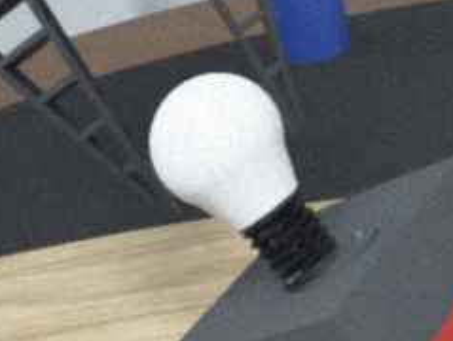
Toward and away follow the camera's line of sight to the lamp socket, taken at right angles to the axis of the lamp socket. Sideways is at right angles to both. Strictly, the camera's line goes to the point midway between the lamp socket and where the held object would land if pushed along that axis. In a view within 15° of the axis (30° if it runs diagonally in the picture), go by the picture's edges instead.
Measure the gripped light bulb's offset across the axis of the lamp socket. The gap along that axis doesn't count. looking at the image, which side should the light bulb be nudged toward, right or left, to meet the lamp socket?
right

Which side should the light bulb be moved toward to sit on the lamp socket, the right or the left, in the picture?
right

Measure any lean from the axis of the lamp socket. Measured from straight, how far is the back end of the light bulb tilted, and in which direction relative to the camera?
4°, away from the camera

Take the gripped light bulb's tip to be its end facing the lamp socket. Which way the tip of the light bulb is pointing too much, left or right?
It points too much to the right.
